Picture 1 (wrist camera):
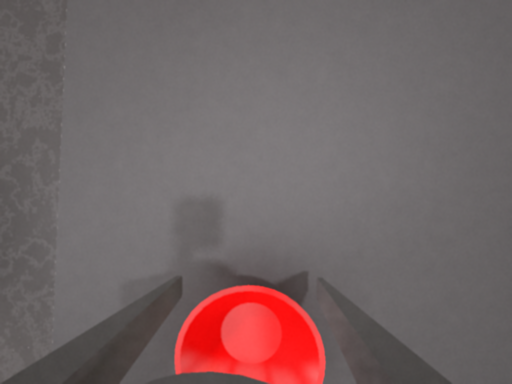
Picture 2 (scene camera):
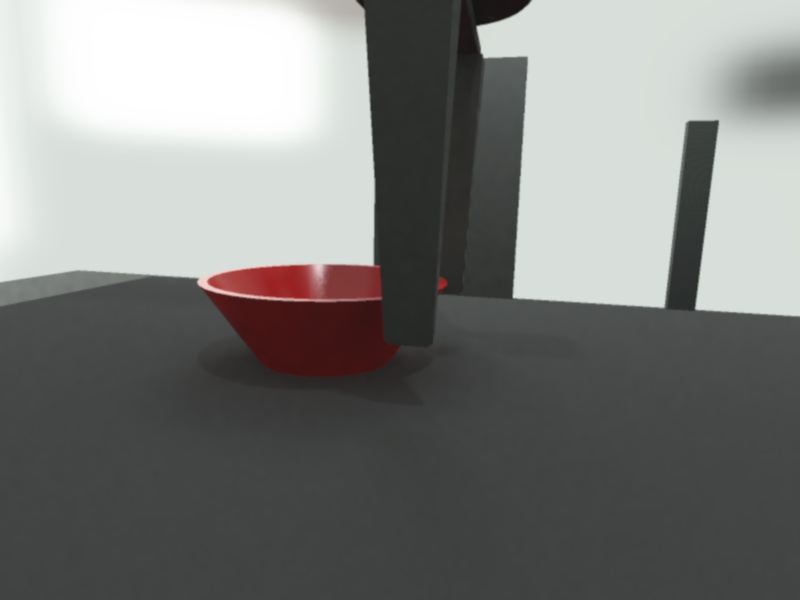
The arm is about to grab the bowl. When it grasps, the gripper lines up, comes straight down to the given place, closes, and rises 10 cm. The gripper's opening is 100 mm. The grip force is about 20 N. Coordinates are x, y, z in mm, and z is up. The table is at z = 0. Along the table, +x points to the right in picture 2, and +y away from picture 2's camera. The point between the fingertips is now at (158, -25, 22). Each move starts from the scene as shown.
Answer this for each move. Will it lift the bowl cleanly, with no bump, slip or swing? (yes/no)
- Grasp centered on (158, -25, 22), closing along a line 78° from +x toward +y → no
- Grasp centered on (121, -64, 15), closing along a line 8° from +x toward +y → no
